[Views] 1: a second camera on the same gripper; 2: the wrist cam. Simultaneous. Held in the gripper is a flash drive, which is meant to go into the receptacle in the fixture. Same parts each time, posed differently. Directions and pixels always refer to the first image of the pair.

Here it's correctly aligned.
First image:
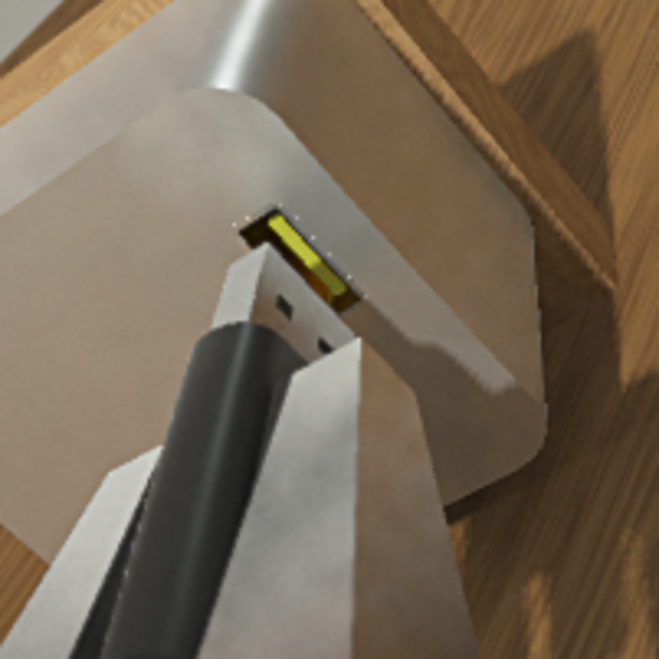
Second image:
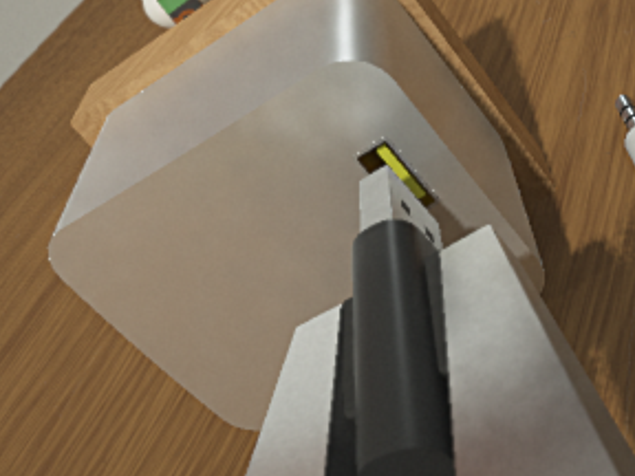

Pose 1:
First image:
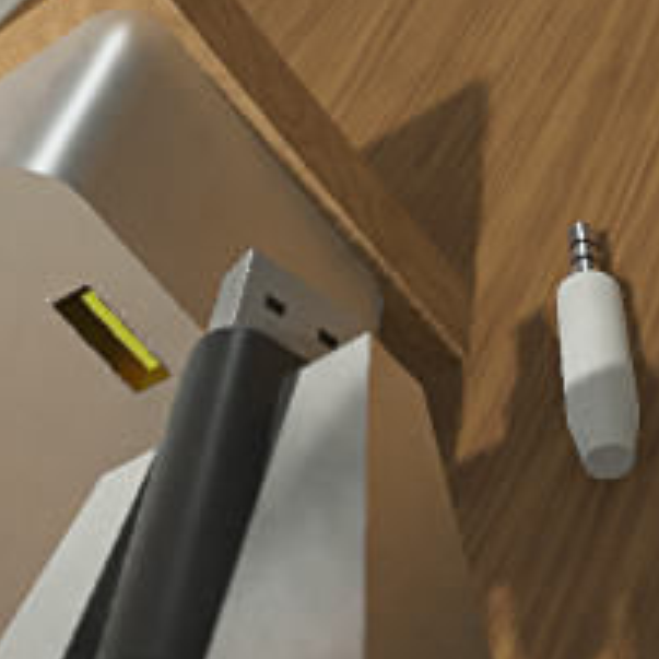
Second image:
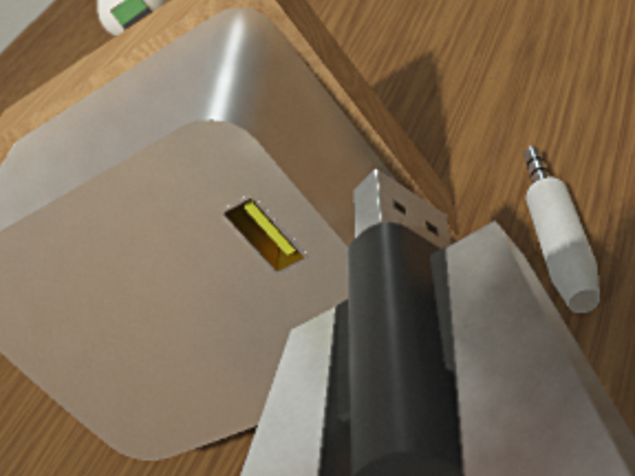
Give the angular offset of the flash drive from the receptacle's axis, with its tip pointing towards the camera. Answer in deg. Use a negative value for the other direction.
0
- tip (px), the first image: (294, 299)
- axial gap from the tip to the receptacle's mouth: 1.6 mm

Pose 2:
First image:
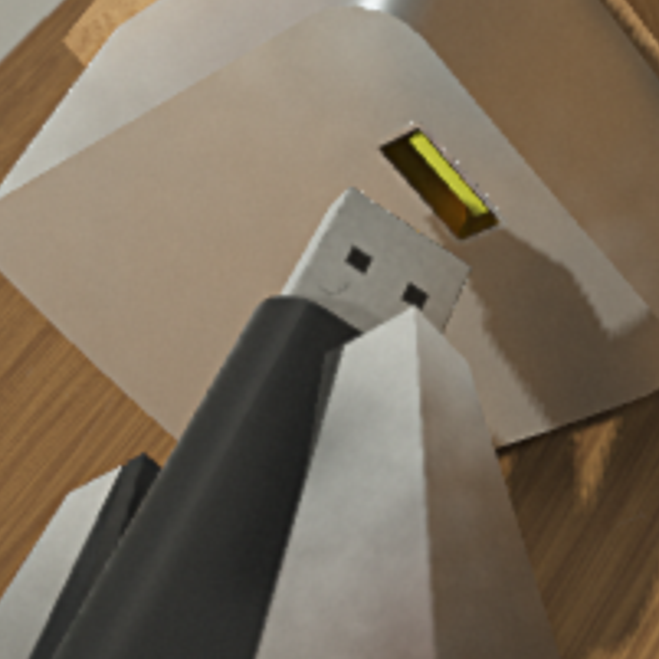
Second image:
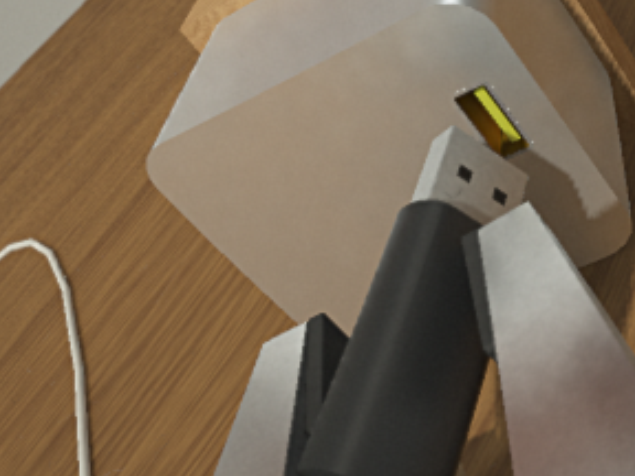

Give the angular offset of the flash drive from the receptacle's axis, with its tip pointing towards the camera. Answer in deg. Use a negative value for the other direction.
11
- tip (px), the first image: (401, 236)
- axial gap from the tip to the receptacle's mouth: 9.4 mm
